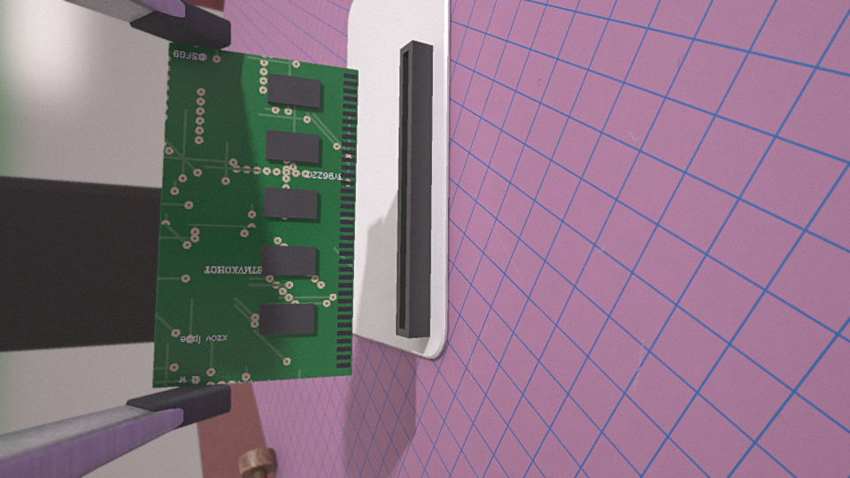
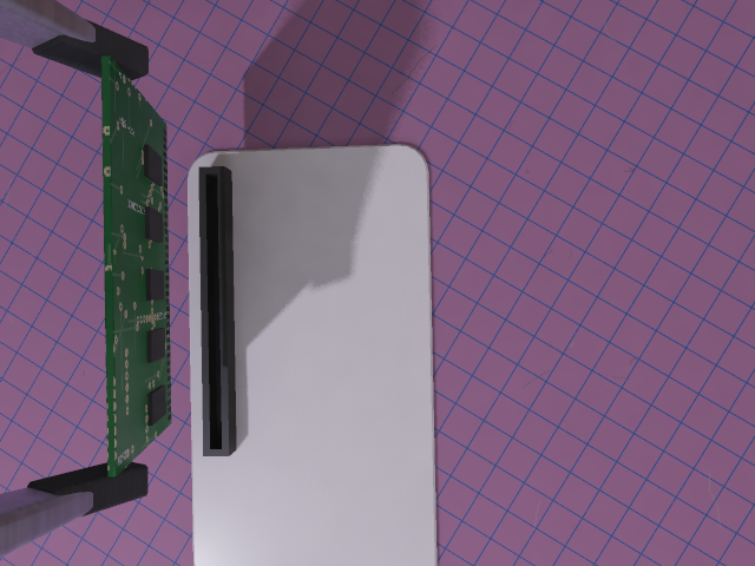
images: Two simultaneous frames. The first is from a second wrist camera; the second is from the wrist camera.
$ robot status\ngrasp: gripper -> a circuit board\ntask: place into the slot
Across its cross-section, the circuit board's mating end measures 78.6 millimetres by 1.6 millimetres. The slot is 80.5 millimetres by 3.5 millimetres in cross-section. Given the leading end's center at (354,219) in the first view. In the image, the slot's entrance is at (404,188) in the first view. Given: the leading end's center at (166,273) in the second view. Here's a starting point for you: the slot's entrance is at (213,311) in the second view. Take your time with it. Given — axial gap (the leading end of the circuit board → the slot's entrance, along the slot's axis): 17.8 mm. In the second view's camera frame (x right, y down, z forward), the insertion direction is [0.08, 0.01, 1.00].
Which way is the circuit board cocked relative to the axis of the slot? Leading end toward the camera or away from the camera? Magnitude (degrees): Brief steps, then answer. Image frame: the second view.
If it were straight, the circuit board would be seen about 24° from end-on
It's seen about 13° from end-on
Its back end leans 24 - 13 = 11° toward the camera, so its leading end points away from the camera
=> away, 11 deg

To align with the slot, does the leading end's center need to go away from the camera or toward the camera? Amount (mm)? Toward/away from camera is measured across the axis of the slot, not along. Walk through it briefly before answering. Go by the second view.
The second view: leading end at (166,273), slot at (213,311)
The first view: leading end at (354,219), slot at (404,188)
Let g be the gap along the axis, d the offset away from the second view's camera, and s the offset downward in the second view
s ≈ -10.4 mm
In the second view it looks 11.2 mm out along the axis: 0.34 g + 0.94 d + 0.08 s = 11.2
In the first view it looks 11.9 mm out along the axis: 0.88 g - 0.47 d + 0.07 s = 11.9
Solving: g = 17.8 mm, d = 6.4 mm
=> toward, 6.4 mm

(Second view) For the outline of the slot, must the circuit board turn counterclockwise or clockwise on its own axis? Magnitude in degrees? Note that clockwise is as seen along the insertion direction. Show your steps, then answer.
Across its leading end, its midline runs from (163,130) to (168,416)
Matched to the slot, that would run from (163,130) to (168,416)
So it's rolled about 0°
=> 0 deg
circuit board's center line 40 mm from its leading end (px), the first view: (183,212)
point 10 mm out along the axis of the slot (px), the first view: (372,184)
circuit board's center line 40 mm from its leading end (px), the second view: (116,266)
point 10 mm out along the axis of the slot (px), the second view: (201,312)
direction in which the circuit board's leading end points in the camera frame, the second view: [-0.11, 0.01, 0.99]
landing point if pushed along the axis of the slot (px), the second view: (192,275)
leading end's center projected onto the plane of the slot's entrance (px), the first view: (414,223)
